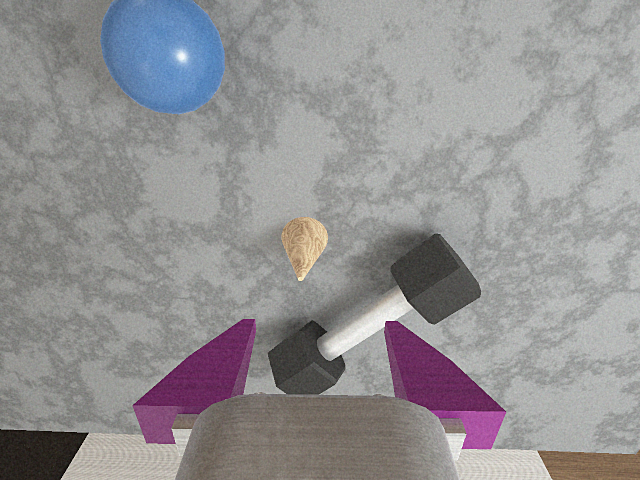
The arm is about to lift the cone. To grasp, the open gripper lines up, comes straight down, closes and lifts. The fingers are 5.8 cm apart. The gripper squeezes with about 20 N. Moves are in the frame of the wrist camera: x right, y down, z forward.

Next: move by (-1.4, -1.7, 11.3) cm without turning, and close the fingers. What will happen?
It's held firmly, and lifts cleanly.

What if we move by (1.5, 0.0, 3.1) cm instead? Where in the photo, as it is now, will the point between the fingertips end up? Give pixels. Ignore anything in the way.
(348, 311)

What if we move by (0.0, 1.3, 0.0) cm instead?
(320, 353)

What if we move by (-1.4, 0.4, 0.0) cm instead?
(288, 333)

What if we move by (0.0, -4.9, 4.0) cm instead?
(320, 220)

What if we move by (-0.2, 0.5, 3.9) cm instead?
(317, 318)

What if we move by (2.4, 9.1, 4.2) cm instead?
(363, 467)

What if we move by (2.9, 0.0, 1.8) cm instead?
(377, 316)

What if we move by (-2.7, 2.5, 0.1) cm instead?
(260, 380)
